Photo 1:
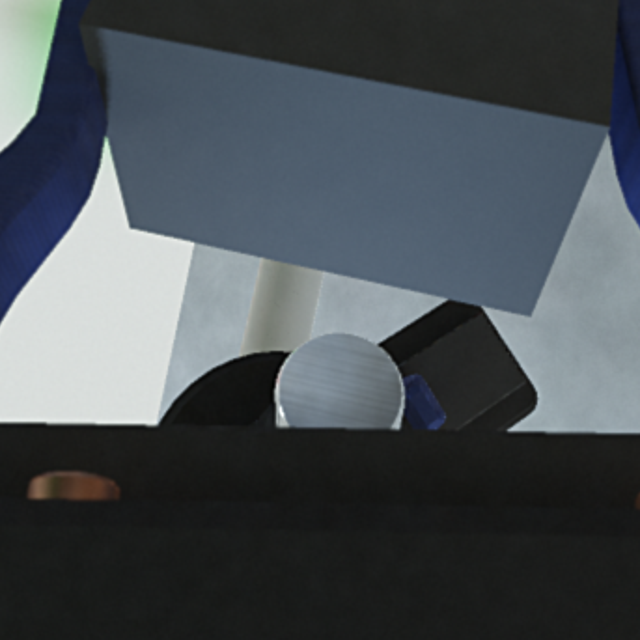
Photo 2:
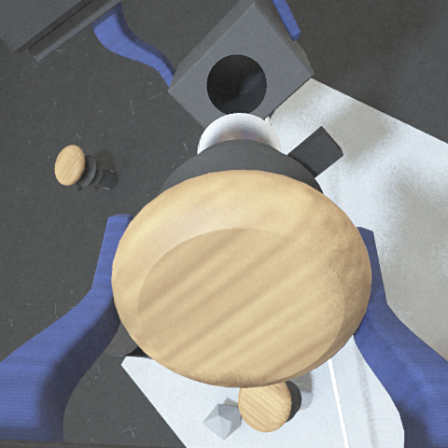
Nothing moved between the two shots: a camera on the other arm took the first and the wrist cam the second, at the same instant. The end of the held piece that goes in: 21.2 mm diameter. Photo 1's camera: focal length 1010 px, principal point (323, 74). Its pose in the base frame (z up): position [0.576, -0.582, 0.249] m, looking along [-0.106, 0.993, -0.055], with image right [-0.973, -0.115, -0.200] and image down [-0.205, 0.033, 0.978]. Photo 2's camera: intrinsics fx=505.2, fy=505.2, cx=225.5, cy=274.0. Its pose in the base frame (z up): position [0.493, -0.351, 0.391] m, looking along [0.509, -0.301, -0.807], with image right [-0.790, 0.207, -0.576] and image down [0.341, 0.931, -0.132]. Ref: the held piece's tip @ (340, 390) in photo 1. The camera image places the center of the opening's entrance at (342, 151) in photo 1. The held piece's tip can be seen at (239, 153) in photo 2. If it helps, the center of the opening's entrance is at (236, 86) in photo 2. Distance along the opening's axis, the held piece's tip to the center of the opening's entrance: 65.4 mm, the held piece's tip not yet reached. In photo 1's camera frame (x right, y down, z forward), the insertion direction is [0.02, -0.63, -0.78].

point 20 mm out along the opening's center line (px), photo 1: (336, 239)
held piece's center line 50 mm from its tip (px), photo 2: (240, 268)
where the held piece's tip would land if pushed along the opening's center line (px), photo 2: (238, 78)
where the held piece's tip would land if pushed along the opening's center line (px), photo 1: (361, 167)

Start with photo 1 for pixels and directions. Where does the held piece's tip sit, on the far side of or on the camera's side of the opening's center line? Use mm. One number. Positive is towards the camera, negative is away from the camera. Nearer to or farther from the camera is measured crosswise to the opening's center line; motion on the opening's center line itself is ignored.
2.0
